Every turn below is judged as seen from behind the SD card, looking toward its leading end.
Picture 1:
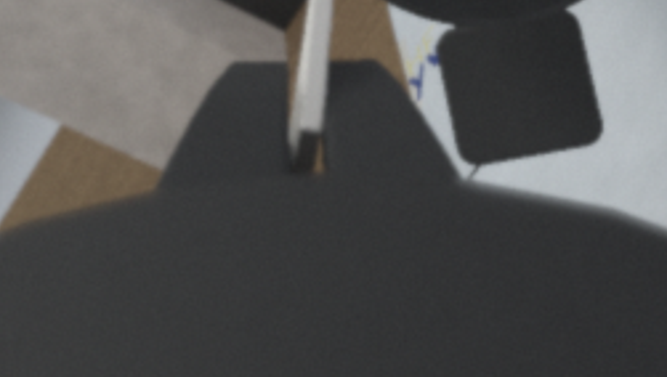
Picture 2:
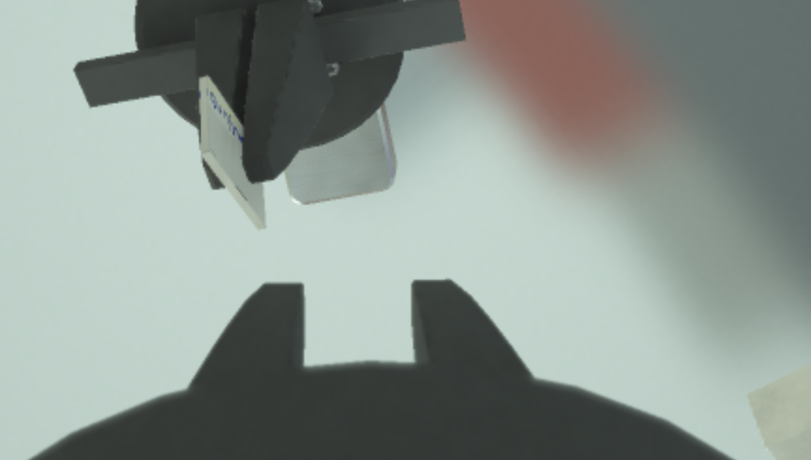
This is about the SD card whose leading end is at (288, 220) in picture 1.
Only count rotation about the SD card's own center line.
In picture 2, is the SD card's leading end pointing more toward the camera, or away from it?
toward

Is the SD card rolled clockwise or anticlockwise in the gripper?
clockwise

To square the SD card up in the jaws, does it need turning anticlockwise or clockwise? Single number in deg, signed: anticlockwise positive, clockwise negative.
5.7
